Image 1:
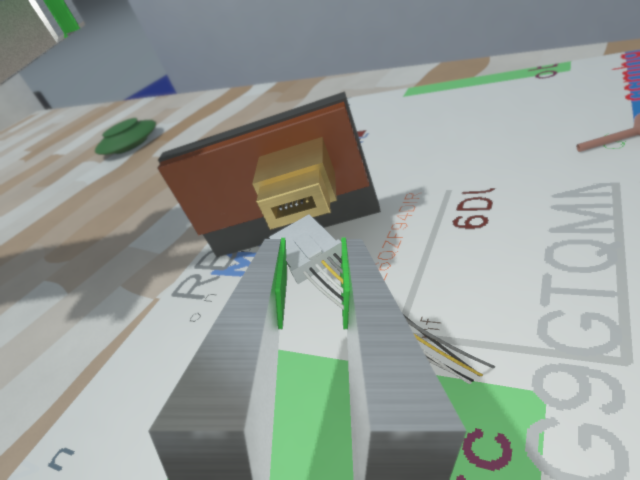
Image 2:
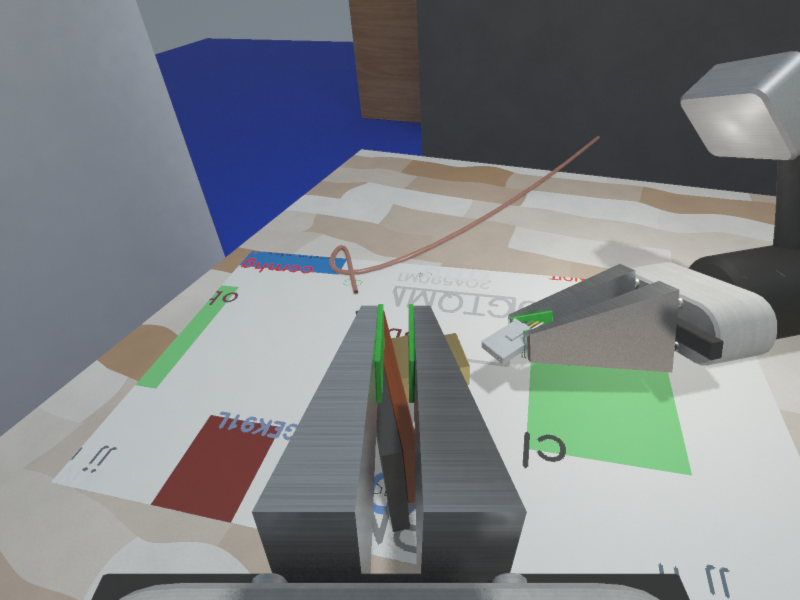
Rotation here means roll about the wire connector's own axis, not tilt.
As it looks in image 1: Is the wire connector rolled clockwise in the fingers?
No
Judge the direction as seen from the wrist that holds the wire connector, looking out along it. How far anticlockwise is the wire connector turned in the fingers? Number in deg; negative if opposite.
22.4
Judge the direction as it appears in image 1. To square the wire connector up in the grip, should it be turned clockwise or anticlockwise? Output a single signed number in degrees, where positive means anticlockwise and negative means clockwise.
-22.4
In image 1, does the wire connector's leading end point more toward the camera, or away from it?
Away
